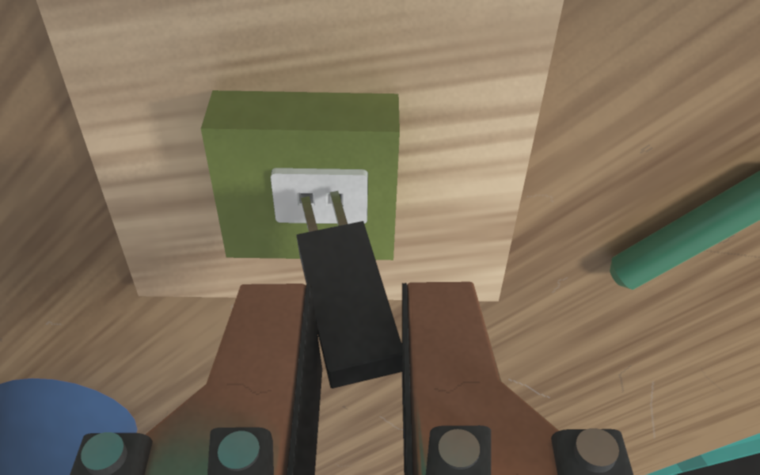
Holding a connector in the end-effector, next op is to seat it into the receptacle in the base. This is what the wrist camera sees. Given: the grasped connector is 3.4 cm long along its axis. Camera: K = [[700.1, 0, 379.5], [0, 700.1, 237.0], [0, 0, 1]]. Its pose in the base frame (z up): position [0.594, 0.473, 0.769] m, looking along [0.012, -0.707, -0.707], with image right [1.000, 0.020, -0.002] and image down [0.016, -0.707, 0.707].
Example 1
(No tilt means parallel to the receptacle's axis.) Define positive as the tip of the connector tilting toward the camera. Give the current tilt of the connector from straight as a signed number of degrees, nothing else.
6.1

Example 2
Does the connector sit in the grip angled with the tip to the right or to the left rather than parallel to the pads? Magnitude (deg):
14.5° left

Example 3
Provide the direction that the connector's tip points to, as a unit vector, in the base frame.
[-0.26, 0.13, -0.96]

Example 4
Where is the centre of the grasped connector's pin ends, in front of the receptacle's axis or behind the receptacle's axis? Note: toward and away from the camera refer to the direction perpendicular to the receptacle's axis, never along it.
In front

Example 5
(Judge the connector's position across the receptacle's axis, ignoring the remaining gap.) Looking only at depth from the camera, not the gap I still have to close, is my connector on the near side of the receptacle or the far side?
It's on the near side.

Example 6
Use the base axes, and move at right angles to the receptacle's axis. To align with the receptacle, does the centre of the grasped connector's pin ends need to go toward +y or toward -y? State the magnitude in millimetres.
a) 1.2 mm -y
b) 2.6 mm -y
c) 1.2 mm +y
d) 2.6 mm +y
b

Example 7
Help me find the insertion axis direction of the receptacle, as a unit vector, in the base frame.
[0.00, 0.00, -1.00]

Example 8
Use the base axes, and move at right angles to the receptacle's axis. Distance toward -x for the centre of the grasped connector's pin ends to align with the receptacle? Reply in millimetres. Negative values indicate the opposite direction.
0.2

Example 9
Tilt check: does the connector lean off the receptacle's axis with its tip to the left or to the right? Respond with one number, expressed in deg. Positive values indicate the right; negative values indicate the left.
-15.6

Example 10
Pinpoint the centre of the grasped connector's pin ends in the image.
(319, 196)

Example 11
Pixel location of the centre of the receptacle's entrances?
(320, 199)

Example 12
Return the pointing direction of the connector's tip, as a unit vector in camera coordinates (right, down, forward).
[-0.25, -0.77, 0.58]

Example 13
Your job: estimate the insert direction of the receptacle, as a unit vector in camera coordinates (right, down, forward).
[0.00, -0.71, 0.71]

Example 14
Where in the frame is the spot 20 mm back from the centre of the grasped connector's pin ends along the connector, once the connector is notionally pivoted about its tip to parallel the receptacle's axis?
(311, 284)

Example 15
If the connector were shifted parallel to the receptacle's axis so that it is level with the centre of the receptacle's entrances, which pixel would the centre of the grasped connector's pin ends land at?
(320, 188)

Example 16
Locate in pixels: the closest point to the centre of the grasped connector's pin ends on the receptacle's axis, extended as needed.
(319, 208)
